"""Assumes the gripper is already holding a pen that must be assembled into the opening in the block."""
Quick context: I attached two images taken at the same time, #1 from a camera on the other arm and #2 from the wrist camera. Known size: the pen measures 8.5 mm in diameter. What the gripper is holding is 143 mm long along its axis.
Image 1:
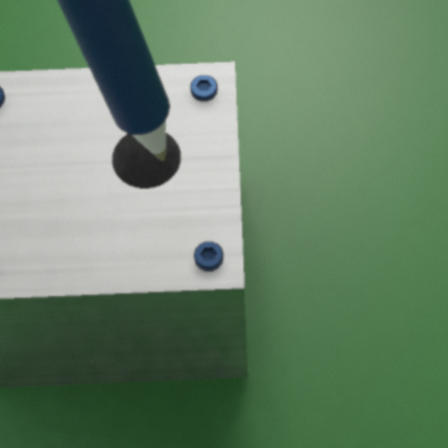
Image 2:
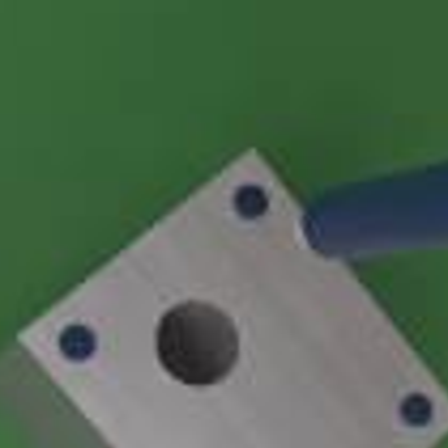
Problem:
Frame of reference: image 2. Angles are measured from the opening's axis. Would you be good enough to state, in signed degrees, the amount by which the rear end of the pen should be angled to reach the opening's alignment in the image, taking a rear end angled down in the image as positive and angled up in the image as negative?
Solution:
-8°
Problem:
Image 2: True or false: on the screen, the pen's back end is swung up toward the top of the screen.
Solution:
False
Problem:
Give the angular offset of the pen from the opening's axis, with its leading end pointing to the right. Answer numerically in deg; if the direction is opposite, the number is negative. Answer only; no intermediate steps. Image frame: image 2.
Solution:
-4
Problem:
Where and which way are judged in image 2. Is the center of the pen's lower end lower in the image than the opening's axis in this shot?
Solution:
no
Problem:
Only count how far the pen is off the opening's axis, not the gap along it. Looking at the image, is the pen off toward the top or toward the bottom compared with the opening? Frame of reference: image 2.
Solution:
It's off toward the top of the image.
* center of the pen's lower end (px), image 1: [162, 158]
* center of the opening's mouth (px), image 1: [146, 157]
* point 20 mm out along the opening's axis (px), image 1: [136, 96]
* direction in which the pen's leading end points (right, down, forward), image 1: [0.18, 0.55, 0.81]
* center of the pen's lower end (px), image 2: [291, 232]
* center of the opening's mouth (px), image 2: [197, 343]
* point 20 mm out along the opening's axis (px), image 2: [239, 318]
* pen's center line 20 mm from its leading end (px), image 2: [356, 220]
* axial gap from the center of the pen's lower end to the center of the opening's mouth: 21.7 mm
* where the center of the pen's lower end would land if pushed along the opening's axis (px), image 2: [242, 267]
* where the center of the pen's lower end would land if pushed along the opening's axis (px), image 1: [171, 221]
